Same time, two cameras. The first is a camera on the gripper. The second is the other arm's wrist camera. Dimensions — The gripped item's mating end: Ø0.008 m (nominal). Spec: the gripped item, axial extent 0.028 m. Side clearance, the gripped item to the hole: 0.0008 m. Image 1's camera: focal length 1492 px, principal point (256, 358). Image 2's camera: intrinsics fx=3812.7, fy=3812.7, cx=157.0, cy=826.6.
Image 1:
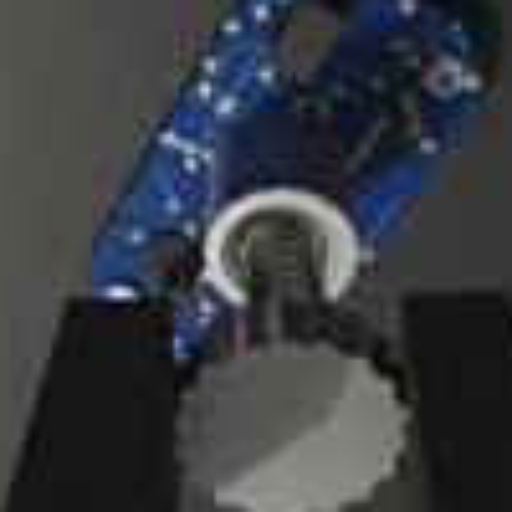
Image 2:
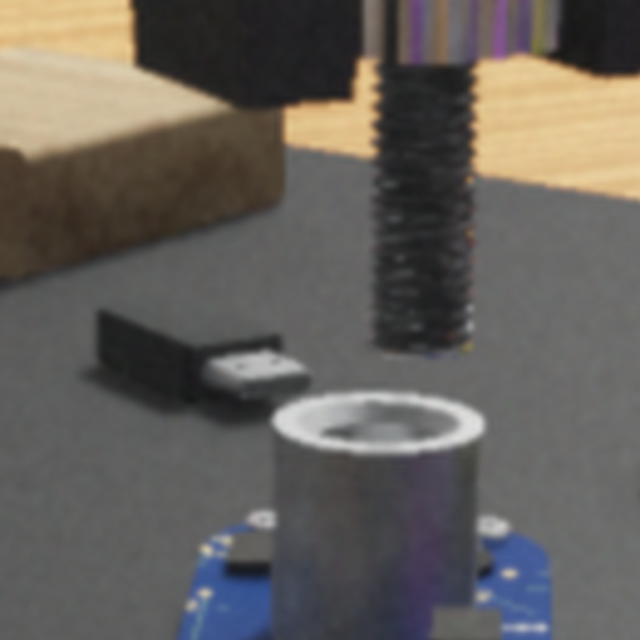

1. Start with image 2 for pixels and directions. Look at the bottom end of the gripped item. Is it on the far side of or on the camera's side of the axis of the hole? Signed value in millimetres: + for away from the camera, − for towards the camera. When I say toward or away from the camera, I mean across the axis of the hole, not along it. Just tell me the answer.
-5.8
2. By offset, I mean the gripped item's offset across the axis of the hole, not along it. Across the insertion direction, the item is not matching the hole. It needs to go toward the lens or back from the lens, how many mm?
Back from the lens, 5.8 mm.
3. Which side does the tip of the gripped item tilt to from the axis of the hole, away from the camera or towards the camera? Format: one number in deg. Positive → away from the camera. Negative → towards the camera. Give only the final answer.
0
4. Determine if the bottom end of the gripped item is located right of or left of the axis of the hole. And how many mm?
Right, 2.7 mm
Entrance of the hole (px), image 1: (281, 255)
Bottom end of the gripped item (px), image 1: (285, 242)
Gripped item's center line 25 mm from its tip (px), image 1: (288, 412)
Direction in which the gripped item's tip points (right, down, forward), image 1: [0.00, -0.62, 0.78]
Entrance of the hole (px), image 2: (378, 421)
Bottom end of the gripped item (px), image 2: (418, 347)
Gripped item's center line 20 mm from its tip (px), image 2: (425, 68)
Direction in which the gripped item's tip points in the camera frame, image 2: [0.00, 0.93, 0.37]
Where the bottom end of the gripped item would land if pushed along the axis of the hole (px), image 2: (415, 444)
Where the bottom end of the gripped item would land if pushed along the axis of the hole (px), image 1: (284, 201)
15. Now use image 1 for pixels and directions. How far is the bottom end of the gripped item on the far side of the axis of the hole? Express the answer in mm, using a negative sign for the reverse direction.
-6.4
